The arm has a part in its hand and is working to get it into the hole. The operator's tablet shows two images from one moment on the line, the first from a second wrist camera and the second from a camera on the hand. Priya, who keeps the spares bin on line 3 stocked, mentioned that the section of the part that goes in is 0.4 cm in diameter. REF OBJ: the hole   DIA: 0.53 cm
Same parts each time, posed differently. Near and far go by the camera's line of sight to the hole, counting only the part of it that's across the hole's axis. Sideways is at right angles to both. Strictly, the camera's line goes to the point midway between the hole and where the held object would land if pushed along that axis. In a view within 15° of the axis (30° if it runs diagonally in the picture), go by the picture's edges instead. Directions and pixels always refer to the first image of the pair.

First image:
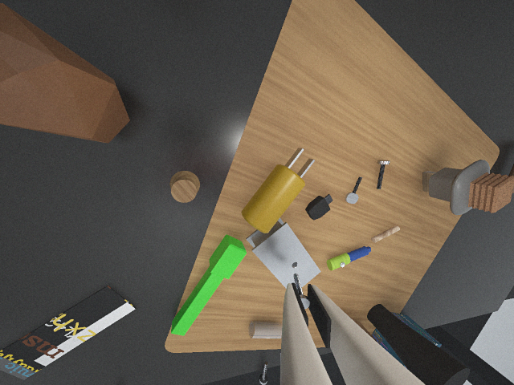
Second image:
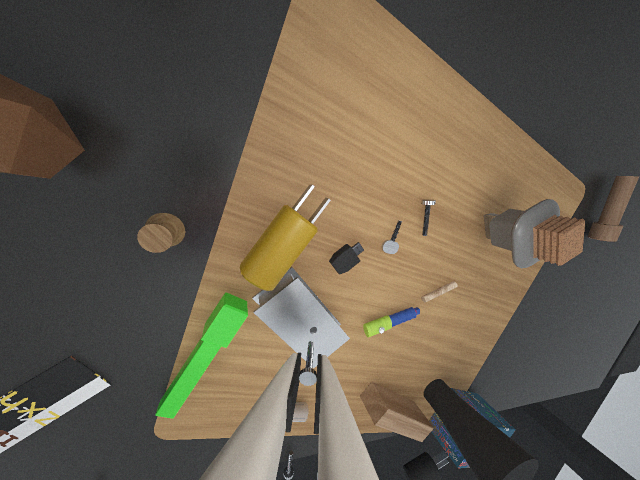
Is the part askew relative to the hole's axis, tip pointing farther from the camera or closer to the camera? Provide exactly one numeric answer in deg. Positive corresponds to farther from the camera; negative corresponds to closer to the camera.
12
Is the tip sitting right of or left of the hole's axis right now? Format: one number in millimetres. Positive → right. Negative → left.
-4
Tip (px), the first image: [295, 275]

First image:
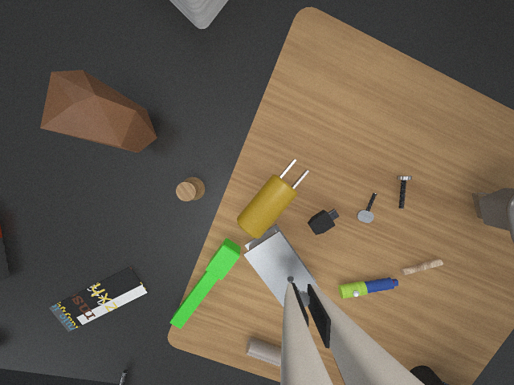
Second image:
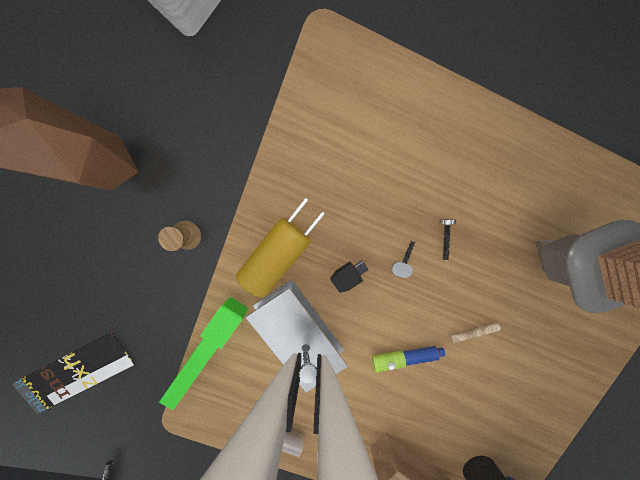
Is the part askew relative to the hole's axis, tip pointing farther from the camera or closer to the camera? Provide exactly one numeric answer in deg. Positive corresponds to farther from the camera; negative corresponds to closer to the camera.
12
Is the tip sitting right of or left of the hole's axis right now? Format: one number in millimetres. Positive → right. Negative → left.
-1
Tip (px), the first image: [291, 283]

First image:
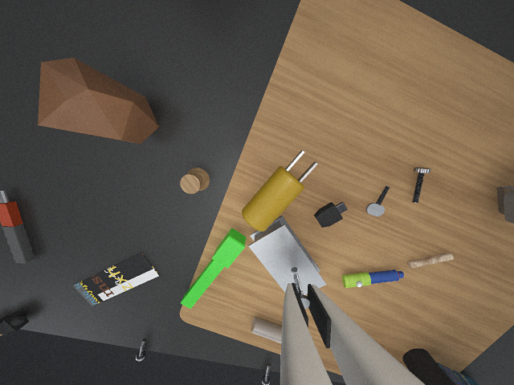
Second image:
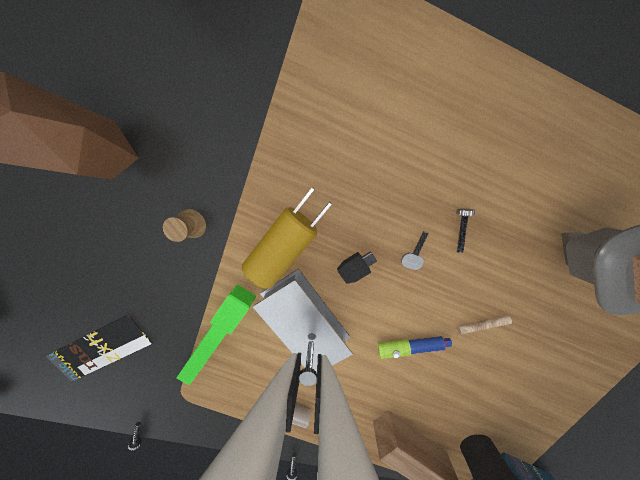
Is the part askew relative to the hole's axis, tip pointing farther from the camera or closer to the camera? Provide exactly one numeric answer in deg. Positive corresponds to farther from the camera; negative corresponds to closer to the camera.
0
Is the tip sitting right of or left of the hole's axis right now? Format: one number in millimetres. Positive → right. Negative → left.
0
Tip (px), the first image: [295, 275]
